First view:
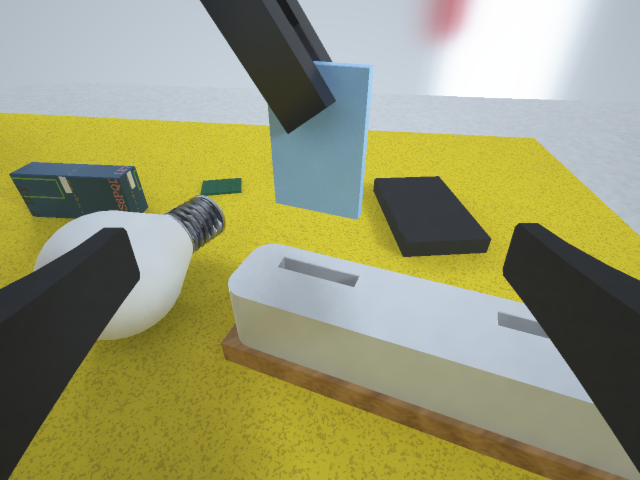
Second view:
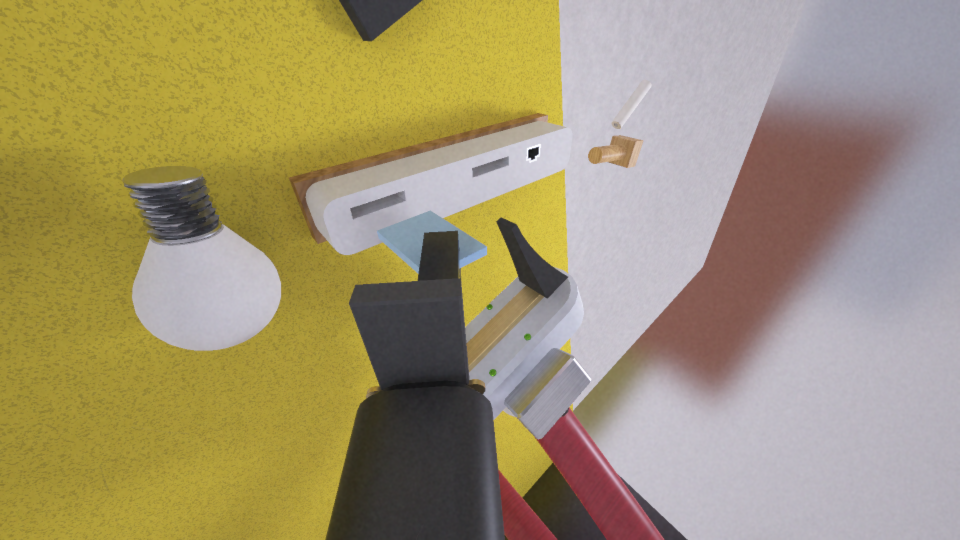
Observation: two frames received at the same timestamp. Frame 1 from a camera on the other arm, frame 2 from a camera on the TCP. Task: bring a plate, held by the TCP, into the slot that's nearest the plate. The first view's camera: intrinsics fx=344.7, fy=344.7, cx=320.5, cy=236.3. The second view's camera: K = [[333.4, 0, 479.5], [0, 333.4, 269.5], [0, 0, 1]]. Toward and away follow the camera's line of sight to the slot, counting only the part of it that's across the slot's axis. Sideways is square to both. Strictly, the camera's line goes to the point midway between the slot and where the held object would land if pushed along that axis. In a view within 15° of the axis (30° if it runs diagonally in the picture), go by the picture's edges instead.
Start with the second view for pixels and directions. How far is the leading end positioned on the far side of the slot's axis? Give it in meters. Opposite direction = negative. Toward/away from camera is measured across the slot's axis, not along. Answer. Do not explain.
0.0000
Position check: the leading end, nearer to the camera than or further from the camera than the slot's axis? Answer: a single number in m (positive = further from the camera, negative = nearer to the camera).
0.0000
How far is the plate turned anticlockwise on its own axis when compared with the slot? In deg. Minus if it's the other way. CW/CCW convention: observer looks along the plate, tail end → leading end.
0
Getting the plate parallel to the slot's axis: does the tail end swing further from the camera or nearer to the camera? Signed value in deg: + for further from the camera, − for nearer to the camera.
0
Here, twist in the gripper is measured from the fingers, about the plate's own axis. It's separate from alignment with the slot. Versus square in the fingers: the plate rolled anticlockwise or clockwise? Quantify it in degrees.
0°
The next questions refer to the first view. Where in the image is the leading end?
(317, 208)
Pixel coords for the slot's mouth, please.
(317, 271)
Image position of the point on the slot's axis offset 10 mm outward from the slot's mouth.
(317, 251)
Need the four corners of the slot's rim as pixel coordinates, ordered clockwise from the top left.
(284, 257), (358, 275), (354, 286), (277, 266)
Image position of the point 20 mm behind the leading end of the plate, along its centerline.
(317, 155)
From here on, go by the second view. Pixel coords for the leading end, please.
(405, 223)
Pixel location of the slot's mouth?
(379, 204)
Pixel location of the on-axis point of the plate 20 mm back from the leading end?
(426, 239)
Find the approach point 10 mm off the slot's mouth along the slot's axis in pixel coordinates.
(387, 210)
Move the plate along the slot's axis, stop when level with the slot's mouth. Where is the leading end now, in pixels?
(379, 204)
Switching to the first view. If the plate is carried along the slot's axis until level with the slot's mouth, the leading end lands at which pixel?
(317, 271)
